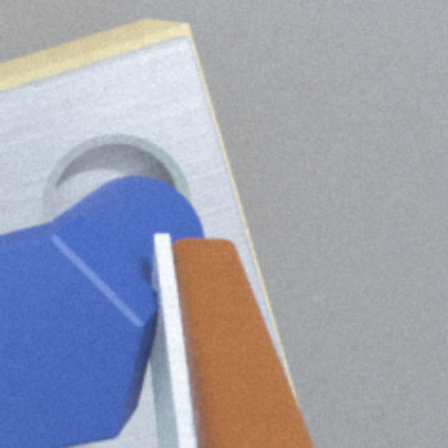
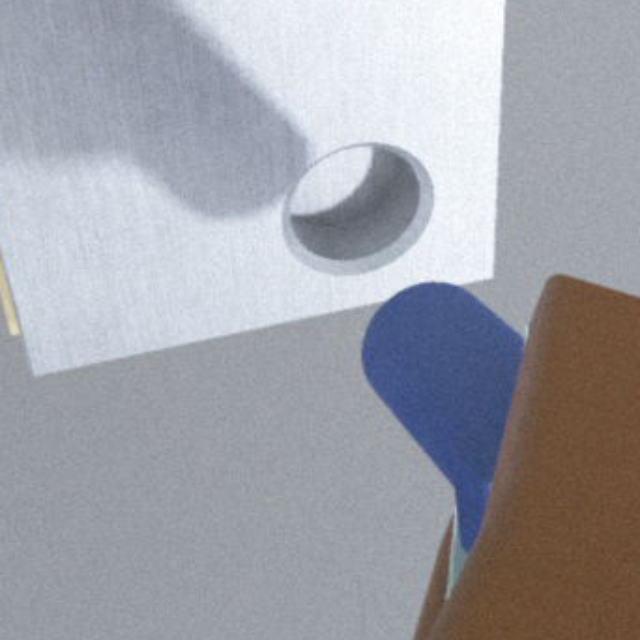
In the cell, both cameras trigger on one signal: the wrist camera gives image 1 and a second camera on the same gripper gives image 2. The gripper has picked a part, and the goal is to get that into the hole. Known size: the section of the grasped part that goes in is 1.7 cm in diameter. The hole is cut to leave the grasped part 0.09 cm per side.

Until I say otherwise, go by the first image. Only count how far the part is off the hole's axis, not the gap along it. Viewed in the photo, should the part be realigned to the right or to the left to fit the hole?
Left
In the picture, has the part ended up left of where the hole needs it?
No
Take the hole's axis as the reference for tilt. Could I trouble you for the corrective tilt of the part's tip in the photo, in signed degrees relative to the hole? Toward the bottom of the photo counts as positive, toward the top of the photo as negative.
+3.7°
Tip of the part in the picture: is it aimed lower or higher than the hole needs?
higher
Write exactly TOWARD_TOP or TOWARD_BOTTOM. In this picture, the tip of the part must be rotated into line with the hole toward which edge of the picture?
TOWARD_BOTTOM
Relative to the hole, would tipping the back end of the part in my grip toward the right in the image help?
Yes
